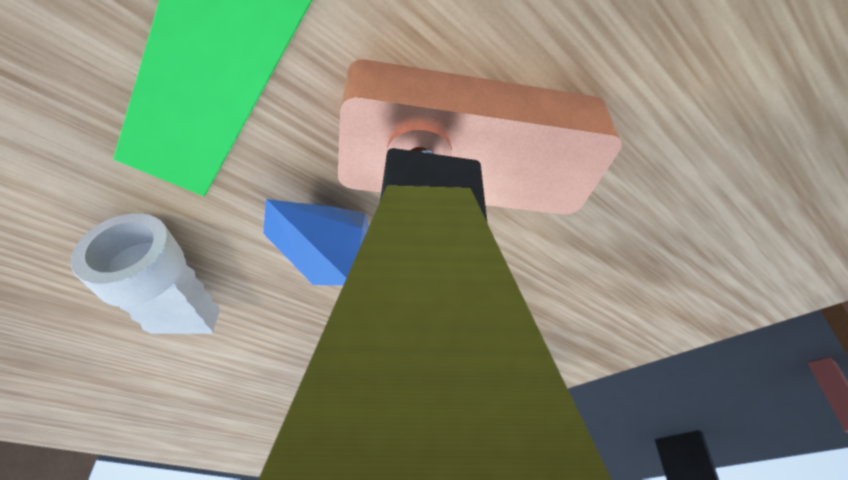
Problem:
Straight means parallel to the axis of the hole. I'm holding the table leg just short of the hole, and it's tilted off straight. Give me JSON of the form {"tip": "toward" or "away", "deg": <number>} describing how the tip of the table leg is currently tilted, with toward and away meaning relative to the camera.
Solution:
{"tip": "away", "deg": 5}
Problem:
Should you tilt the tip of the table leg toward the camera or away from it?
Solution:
toward
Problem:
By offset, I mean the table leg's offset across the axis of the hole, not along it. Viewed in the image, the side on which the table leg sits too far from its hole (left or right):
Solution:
Right
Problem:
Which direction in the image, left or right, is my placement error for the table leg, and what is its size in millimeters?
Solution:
Right, 2.1 mm
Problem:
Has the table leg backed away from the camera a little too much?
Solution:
No
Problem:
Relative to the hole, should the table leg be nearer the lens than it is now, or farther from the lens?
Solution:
Farther
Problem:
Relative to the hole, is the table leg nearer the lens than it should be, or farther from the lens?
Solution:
Nearer
